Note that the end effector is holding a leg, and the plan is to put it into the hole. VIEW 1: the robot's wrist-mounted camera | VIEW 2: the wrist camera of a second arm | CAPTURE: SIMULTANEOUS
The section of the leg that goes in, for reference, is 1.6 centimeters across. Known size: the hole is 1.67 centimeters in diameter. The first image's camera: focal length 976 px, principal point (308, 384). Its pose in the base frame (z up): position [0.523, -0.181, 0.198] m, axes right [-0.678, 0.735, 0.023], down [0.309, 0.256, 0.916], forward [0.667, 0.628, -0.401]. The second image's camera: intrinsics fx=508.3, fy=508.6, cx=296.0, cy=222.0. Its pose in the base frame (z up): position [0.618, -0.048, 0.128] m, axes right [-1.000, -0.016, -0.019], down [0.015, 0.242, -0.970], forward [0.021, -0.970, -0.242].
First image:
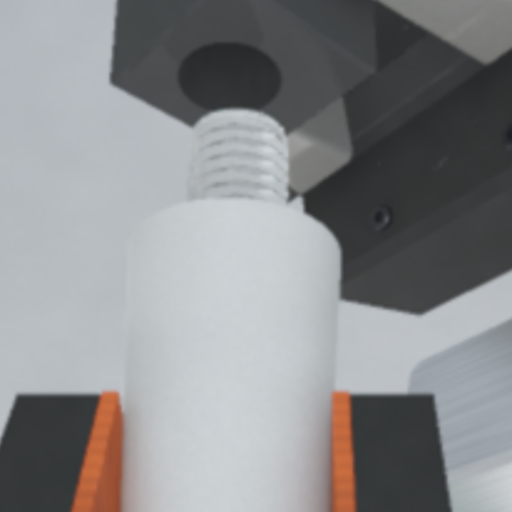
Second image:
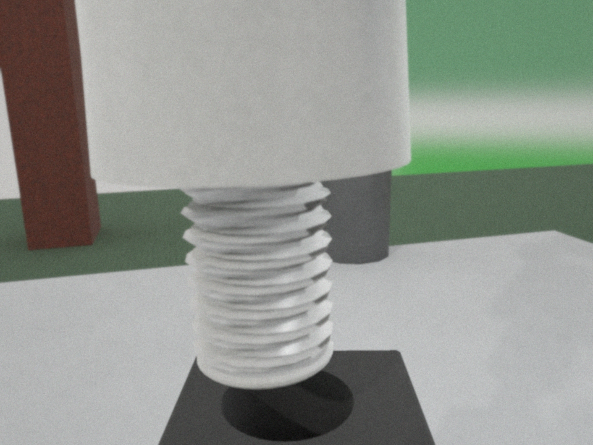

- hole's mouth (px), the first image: (229, 80)
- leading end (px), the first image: (239, 138)
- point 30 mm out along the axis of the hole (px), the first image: (226, 240)
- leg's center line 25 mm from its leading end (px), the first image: (234, 275)
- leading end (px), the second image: (265, 354)
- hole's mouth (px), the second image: (287, 398)
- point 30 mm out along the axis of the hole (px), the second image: (282, 160)
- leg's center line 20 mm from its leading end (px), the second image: (255, 182)
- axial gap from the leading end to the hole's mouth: 8 mm
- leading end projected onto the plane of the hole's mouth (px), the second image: (267, 417)
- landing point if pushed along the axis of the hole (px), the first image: (239, 98)
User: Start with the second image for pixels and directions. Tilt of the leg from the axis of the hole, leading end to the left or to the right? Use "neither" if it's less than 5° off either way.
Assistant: neither
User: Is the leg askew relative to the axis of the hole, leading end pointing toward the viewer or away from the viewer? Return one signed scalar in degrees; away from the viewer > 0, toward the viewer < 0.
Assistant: 0
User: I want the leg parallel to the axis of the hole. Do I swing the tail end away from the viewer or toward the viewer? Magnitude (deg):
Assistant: 0°
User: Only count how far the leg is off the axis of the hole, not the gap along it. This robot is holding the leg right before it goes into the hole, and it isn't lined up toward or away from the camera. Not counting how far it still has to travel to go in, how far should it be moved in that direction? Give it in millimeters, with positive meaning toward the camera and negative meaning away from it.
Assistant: -4 mm
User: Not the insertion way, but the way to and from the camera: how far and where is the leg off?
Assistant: 4 mm too close to the camera
